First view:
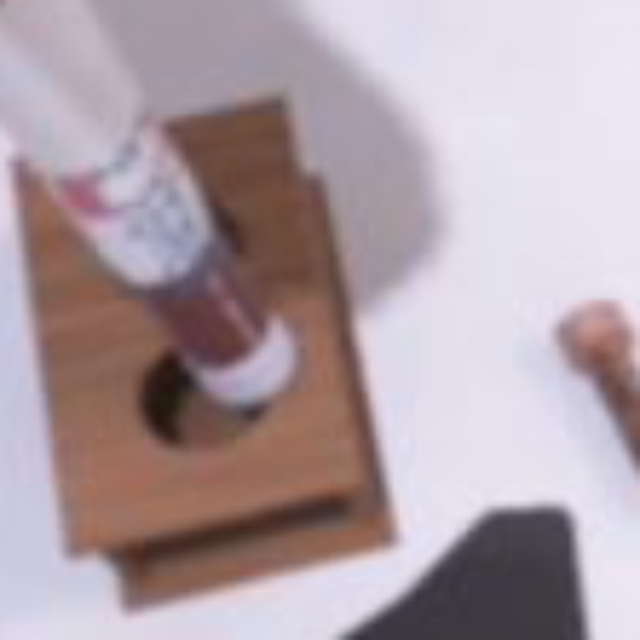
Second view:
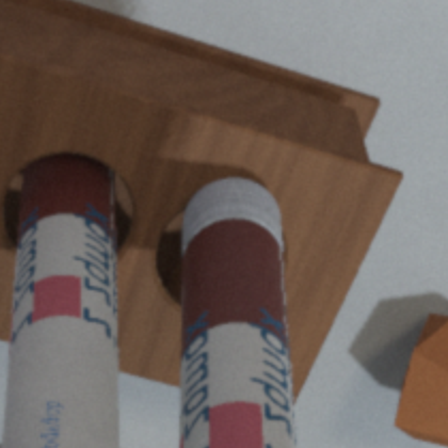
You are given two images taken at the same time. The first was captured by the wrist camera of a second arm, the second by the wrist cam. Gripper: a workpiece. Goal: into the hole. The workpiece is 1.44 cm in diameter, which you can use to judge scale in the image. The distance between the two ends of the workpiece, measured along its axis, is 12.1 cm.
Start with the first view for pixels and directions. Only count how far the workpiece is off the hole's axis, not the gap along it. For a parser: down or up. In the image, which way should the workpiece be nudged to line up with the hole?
down

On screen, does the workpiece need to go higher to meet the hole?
No

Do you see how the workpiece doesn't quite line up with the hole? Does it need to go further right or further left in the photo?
It needs to go further left.

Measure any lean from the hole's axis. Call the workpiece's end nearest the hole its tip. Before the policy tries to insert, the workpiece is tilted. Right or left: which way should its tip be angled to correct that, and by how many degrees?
Left, 3 degrees

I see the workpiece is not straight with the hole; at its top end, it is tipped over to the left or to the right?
It is tipped to the left.

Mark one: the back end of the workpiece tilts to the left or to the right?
left
